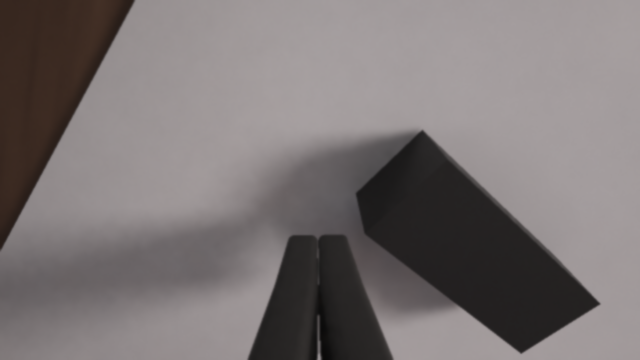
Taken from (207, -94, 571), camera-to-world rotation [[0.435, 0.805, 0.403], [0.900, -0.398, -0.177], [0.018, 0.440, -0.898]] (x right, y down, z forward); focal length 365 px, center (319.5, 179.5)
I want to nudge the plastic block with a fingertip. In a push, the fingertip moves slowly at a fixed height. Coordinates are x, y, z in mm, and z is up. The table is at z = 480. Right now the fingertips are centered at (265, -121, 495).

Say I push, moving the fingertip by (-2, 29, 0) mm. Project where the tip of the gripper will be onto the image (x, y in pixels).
(421, 223)

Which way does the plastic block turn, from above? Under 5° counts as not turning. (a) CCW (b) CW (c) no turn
b

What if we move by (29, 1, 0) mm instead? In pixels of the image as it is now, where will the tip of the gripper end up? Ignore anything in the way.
(363, 340)

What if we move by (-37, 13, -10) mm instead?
(298, 115)

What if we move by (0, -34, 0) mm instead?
(209, 314)
